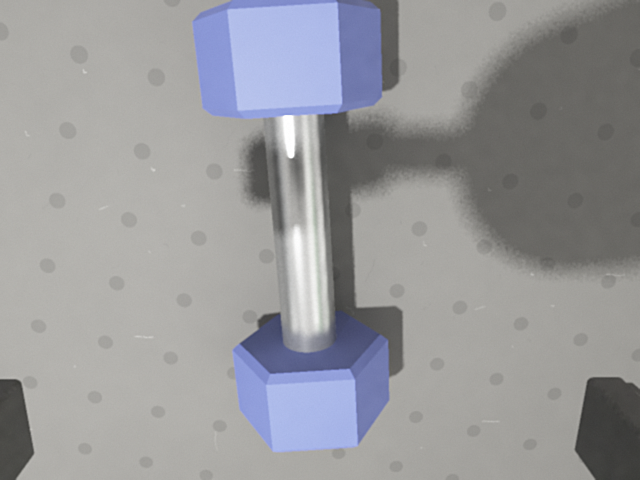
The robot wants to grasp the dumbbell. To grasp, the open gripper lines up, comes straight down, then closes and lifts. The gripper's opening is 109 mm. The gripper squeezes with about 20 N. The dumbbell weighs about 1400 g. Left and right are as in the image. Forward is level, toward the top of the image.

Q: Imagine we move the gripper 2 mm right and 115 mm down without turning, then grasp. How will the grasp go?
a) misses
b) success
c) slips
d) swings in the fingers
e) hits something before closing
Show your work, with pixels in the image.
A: Open fingertips: [178, 240] and [447, 241]
Their height above the table: 40 mm
Way in: clear.
The fingers overlap it by 3 mm from their tips.
They meet a corner or a slope.
That's too steep for friction to hold.
Answer: c

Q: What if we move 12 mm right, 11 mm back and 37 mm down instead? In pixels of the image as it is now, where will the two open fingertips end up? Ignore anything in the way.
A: [151, 367] and [553, 366]

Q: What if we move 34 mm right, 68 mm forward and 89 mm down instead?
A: [241, 60] and [580, 63]

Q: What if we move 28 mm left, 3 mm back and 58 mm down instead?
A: [32, 307] and [394, 307]

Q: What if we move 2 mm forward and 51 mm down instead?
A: [117, 300] and [495, 300]
